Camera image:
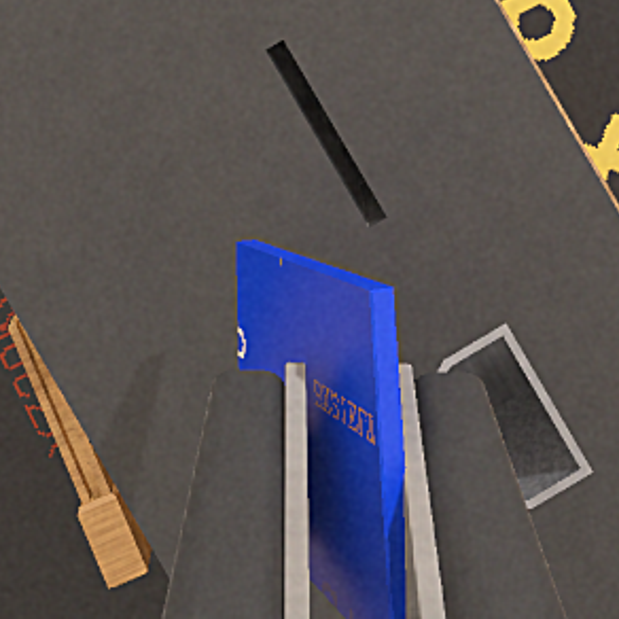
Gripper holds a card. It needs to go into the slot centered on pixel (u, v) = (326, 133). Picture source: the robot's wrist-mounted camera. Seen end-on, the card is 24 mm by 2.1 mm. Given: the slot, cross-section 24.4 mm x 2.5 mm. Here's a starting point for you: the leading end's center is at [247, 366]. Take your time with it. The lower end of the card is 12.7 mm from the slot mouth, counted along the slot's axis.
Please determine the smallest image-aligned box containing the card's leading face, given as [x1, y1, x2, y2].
[235, 239, 261, 504]
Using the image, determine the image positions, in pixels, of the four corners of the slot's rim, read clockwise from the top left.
[265, 49], [283, 39], [387, 217], [369, 228]
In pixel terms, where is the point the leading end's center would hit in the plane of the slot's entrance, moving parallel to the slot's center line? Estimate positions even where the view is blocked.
[252, 302]
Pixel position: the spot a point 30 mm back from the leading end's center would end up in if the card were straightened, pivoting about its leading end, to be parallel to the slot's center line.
[230, 614]
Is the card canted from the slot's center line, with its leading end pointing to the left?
yes
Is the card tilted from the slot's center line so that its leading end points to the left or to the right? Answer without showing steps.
left
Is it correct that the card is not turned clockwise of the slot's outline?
No
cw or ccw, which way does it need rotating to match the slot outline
ccw
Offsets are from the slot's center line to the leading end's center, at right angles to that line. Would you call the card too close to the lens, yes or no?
No
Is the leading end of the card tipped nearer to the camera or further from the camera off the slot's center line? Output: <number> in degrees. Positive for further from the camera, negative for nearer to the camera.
18
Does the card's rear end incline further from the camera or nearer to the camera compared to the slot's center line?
nearer
